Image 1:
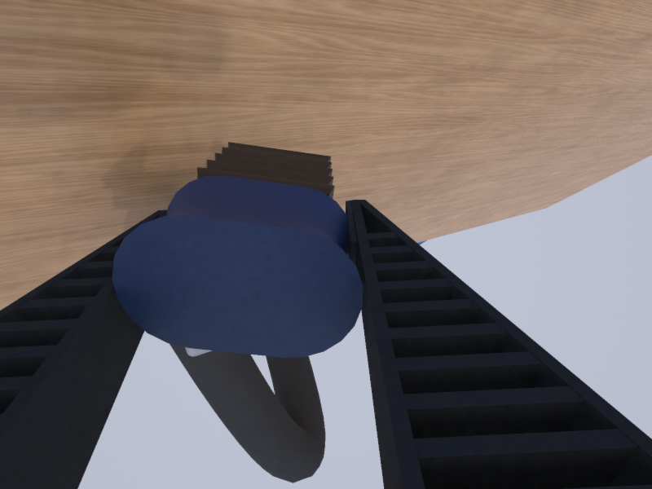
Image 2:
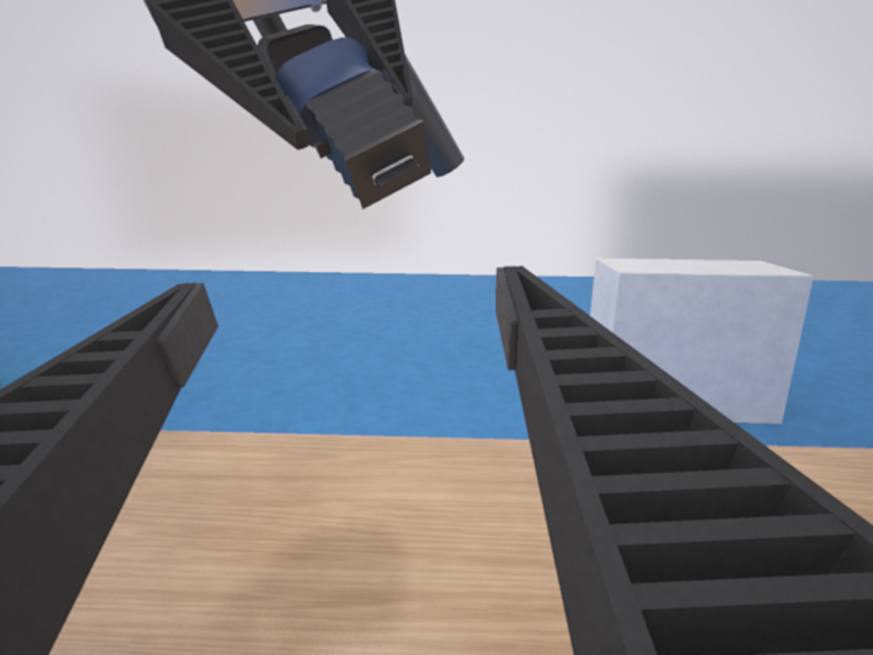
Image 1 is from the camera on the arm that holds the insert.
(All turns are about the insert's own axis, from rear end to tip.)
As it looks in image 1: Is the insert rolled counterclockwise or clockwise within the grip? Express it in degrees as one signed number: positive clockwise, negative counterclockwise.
11

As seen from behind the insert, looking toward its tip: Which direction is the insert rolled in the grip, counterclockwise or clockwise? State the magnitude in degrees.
clockwise, 11 degrees

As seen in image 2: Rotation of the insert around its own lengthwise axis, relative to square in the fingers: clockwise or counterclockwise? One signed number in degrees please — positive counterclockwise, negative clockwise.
11
